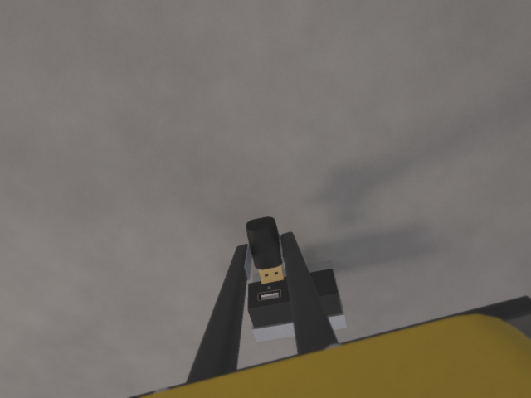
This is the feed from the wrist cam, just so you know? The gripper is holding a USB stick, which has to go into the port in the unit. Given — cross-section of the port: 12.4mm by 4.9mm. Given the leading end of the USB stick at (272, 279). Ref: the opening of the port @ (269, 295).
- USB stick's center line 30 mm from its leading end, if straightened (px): (259, 236)
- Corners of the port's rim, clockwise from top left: (258, 293), (280, 289), (280, 296), (258, 300)
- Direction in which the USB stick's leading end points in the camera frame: [0.17, 0.84, 0.52]
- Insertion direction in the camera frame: [0.22, 0.82, 0.53]
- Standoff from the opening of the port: 10 mm

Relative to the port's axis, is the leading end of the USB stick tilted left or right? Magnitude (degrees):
Left, 3°

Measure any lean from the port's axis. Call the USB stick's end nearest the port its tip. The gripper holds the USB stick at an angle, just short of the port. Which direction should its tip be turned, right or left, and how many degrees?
Right, 3 degrees

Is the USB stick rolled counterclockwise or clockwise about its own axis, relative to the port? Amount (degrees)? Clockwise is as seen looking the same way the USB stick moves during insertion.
Counterclockwise, 5°
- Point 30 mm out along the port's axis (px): (256, 254)

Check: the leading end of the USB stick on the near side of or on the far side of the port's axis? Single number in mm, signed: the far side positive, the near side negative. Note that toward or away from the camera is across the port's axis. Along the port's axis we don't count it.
1
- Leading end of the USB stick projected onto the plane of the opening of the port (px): (276, 291)
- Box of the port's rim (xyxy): [258, 289, 280, 300]

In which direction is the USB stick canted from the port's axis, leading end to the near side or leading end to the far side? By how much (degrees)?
0°
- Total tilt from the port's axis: 3°
